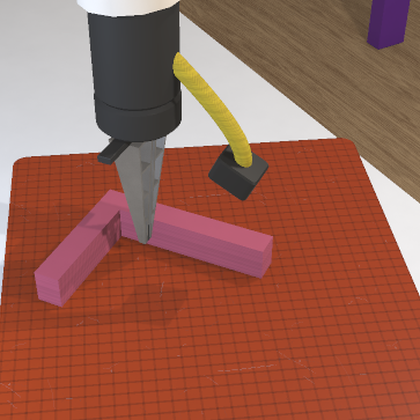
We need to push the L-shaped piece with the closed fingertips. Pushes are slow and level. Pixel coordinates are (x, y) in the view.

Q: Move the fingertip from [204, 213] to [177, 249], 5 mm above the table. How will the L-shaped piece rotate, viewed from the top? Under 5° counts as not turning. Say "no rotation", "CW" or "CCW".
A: CW
